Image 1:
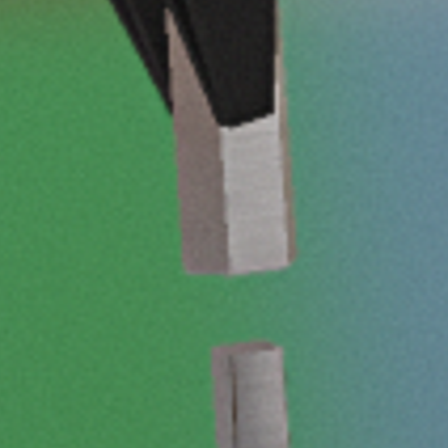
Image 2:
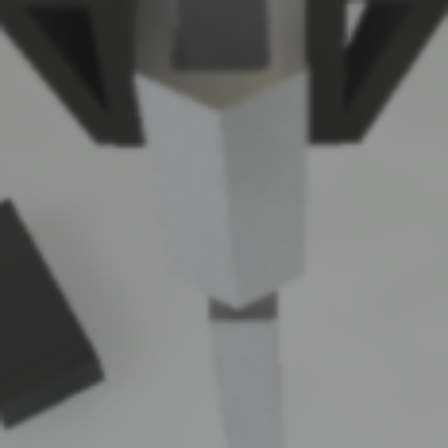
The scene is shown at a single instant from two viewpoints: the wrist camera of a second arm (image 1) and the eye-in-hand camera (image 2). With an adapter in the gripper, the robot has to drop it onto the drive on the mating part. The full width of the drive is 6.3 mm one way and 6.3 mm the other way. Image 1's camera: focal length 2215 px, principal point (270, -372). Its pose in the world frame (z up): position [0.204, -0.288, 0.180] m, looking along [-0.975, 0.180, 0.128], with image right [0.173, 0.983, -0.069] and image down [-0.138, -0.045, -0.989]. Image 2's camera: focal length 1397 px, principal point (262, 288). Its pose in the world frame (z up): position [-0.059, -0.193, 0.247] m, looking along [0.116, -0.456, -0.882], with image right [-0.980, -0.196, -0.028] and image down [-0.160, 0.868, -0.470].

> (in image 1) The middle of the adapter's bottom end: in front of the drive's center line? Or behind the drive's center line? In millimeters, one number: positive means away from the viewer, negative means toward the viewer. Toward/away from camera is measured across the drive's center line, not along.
0.0

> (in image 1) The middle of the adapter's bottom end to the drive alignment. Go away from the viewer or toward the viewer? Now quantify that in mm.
0.0 mm

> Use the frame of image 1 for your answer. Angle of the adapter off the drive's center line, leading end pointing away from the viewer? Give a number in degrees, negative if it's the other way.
0

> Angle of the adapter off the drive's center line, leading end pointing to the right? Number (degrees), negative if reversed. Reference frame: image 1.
0
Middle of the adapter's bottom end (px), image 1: (241, 266)
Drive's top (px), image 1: (246, 347)
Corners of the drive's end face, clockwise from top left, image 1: (209, 347), (263, 339), (284, 348), (229, 356)
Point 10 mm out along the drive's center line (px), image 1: (240, 253)
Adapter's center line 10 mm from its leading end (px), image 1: (234, 173)
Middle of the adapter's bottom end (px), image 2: (238, 242)
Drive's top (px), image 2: (242, 289)
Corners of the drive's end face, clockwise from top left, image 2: (208, 259), (277, 258), (277, 320), (207, 321)
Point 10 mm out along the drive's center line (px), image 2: (238, 234)
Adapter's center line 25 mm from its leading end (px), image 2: (223, 63)
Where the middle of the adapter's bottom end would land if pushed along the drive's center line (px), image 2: (242, 289)
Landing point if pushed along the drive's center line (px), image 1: (246, 347)

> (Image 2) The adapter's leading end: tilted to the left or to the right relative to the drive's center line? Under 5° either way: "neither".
neither
